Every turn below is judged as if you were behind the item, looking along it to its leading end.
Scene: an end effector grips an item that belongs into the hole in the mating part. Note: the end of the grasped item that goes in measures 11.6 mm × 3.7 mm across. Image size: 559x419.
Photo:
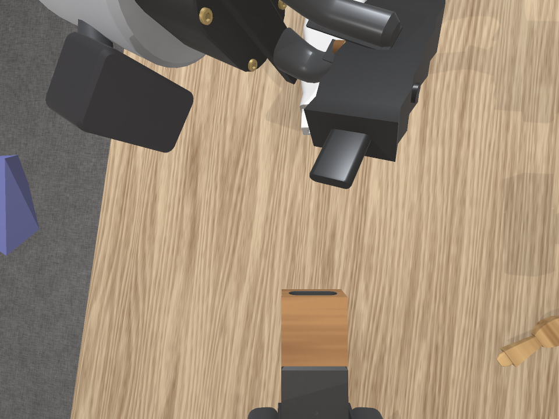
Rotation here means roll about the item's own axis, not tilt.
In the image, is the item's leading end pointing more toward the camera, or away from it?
toward
